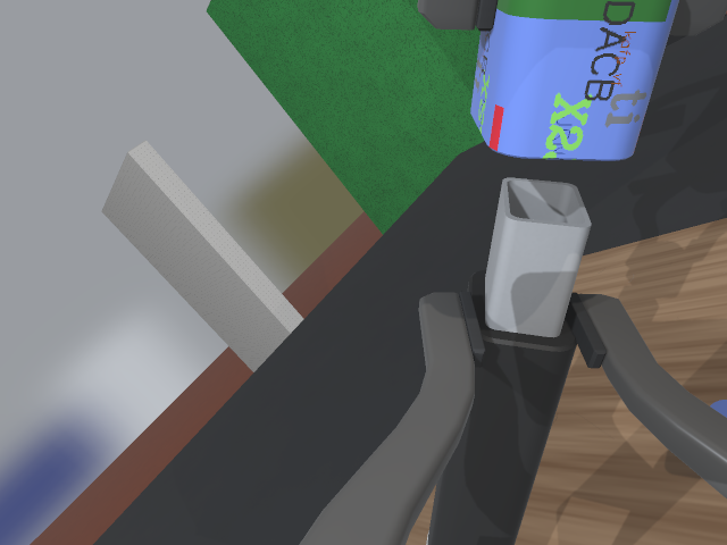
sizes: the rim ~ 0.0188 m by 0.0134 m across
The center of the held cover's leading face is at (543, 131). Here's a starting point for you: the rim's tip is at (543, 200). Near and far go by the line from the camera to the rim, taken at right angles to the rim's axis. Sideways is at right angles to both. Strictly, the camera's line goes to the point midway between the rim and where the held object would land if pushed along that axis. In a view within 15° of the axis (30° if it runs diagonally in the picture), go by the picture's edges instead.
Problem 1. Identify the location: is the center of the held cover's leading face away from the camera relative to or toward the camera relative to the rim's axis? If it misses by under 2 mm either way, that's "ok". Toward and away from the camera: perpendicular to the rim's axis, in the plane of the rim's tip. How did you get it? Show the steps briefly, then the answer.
Leading end at (543, 131), rim at (543, 200)
Gap along the axis ≈ 14.6 mm
Pushed straight on, it lands at (524, 223)
Its miss has a component of 25.8 px toward the camera
Scale that way ≈ 2.45 px/mm
Offset = 25.8 / 2.45 = 10.5 mm
Answer: Toward
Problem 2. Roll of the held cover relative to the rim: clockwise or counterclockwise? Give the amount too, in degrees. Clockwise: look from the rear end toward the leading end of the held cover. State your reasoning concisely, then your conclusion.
Across its leading end, its midline runs from (477, 129) to (609, 133)
Matched to the rim, that would run from (476, 126) to (612, 136)
So it's rolled about 9° counterclockwise
Answer: 9° counterclockwise
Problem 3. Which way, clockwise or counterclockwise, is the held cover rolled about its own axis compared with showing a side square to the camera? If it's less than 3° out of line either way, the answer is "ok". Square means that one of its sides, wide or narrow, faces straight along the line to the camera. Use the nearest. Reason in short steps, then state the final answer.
Across its leading end, its midline runs from (477, 129) to (609, 133)
Square to the camera, that would run from (477, 123) to (614, 139)
So it's rolled about 17° counterclockwise
Answer: Counterclockwise
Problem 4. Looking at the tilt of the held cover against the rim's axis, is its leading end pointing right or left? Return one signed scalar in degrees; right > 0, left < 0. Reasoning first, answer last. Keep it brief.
Leading end at (543, 131)
10 mm back along its center line: (558, 57)
If it were straight, that would be at (559, 57)
The difference has a component of 0.6 px left
At about 7.86 px/mm, that's 0.6 / 7.86 = 0.1 mm
Its rear end leans asin(0.1 / 10) = 1° that way, so its leading end points right
Answer: 1
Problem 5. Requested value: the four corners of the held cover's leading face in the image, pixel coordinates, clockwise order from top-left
(466, 107), (582, 110), (645, 163), (492, 158)
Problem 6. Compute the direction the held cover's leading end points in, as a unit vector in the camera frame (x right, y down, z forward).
[-0.02, 0.85, 0.53]
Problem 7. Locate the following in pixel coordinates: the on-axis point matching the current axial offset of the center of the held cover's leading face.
(562, 115)
